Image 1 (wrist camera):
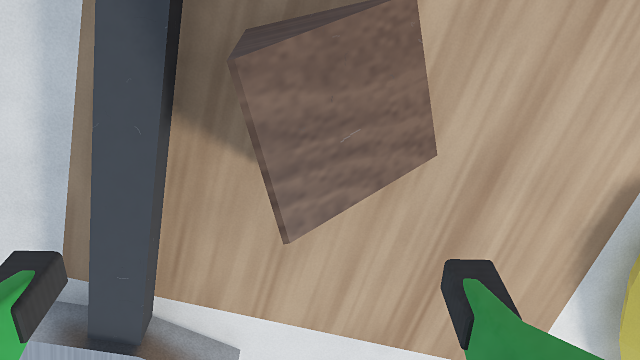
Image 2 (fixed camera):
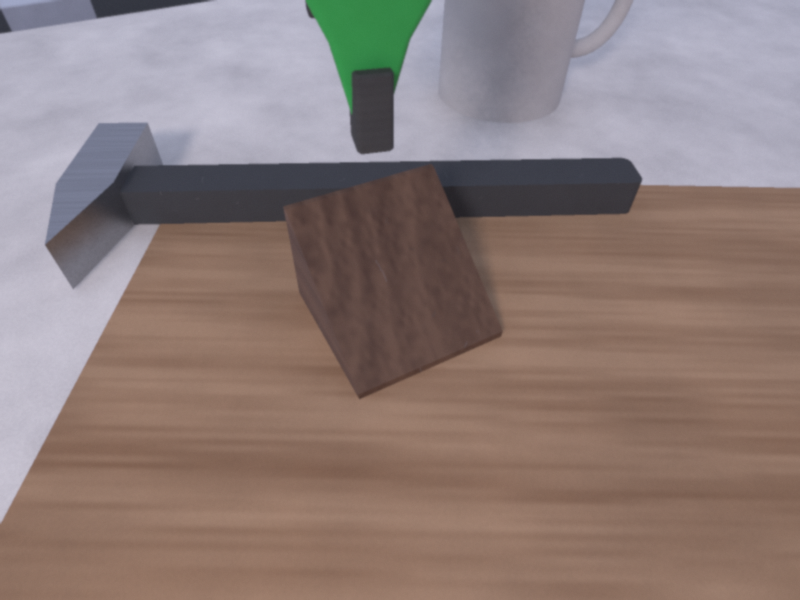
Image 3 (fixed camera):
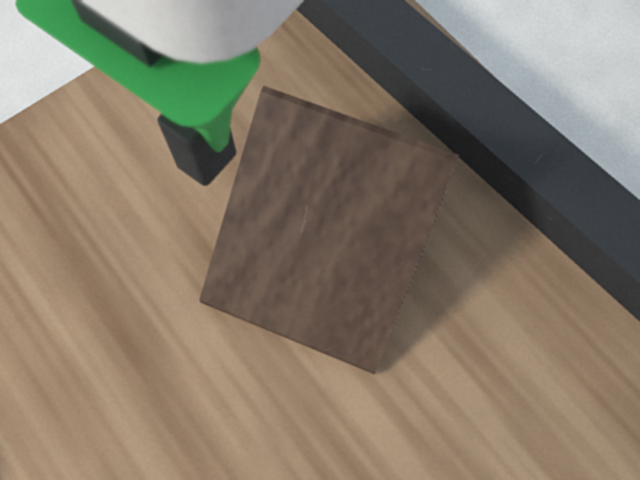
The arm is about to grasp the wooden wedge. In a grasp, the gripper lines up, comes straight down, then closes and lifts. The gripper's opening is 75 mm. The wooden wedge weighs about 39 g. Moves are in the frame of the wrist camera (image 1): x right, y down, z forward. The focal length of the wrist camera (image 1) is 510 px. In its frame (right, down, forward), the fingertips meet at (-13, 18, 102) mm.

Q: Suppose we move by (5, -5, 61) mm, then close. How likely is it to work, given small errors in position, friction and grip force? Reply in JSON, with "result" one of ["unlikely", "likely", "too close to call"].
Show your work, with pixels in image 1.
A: Open fingertips: (177, 218) and (411, 223)
Their height above the table: 25 mm
Way in: clear.
The fingers overlap it by 15 mm from their tips.
They meet a corner or a slope.
That's too steep for friction to hold.
Answer: {"result": "unlikely"}
